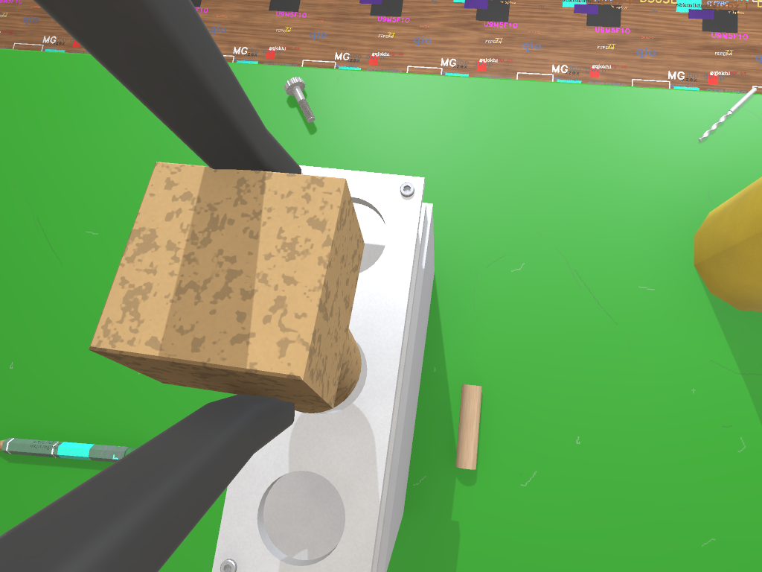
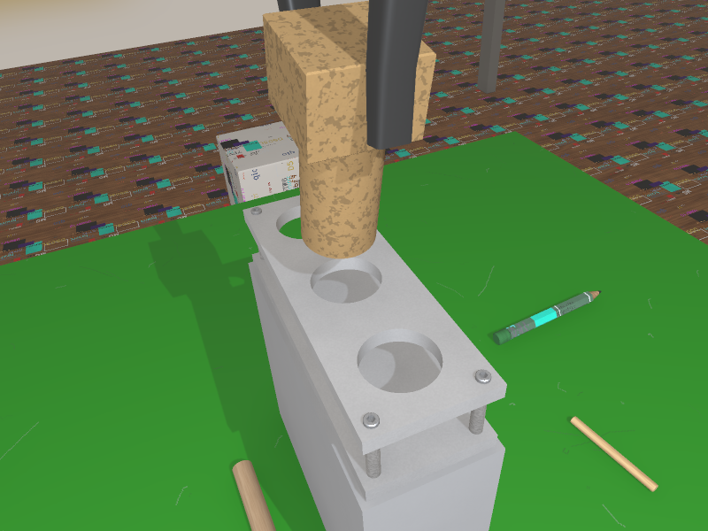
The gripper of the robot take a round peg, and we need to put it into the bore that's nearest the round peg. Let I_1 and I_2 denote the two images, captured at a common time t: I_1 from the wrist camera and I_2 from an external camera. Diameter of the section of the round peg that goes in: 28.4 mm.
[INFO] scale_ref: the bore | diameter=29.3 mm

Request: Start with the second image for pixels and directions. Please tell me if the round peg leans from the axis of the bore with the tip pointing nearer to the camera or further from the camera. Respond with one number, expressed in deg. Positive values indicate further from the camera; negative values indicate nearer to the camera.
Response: 9.3

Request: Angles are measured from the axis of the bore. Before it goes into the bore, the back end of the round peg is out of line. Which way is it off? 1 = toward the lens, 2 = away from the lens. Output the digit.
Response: 1
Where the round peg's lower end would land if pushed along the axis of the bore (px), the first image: [329, 369]

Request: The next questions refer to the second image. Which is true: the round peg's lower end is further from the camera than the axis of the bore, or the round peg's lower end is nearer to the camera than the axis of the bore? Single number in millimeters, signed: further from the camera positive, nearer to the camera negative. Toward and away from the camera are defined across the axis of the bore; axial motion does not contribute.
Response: -1
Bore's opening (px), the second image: [346, 279]
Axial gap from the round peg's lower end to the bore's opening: 24 mm
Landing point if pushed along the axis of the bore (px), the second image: [342, 281]
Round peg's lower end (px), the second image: [338, 231]
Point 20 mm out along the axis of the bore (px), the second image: [343, 239]
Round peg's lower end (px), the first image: [314, 365]

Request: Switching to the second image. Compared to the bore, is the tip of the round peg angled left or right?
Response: Left.
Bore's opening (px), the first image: [324, 370]
